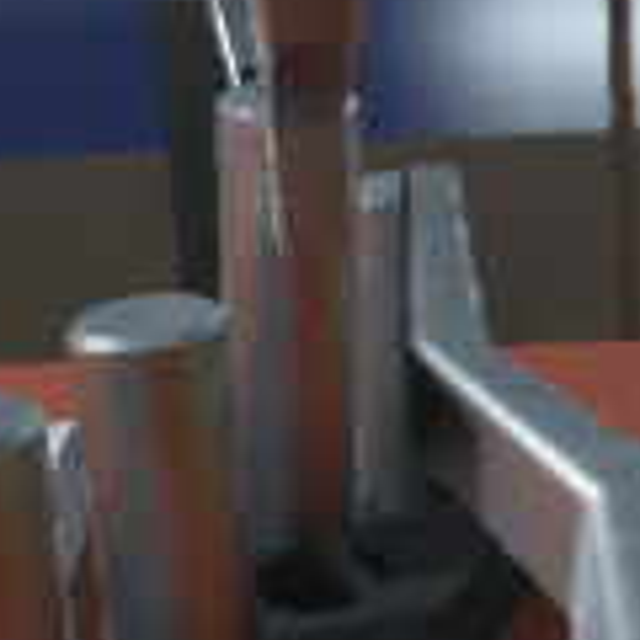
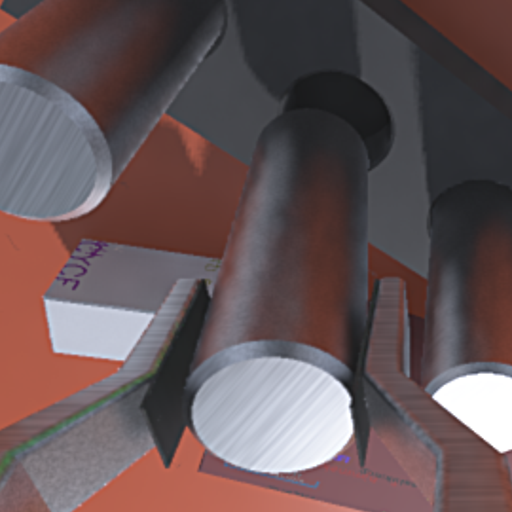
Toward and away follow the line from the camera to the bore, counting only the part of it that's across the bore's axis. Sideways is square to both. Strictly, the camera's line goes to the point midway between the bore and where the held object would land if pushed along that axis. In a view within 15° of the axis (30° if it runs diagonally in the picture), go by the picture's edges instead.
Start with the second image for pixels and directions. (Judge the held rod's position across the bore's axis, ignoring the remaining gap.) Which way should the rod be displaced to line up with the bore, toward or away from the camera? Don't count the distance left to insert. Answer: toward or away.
toward
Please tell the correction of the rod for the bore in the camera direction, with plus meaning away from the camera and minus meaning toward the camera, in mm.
-5 mm
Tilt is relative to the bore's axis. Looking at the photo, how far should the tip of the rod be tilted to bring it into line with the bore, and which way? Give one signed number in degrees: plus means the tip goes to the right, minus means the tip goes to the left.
4°
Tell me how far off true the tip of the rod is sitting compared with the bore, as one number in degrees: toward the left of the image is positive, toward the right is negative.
4°
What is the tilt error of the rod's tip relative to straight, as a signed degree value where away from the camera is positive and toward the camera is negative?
+5°
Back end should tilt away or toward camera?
away
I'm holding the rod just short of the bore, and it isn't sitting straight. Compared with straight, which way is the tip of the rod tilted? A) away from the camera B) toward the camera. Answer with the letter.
A
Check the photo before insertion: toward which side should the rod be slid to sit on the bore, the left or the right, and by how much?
The right, 3 mm
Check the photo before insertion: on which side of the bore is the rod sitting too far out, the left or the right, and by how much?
The left, 3 mm
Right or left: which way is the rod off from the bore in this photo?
It's off to the left.
